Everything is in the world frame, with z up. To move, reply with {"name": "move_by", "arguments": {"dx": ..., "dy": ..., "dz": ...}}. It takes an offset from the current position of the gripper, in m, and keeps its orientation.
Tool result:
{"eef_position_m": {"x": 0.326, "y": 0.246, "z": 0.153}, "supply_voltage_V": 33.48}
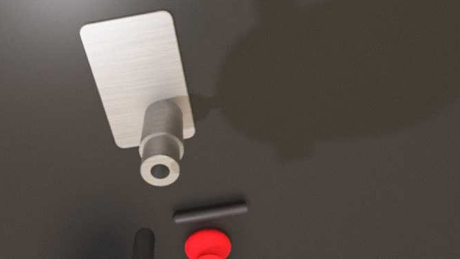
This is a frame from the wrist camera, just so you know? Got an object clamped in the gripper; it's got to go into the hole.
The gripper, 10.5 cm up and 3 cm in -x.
{"name": "move_by", "arguments": {"dx": -0.030, "dy": 0.000, "dz": 0.105}}
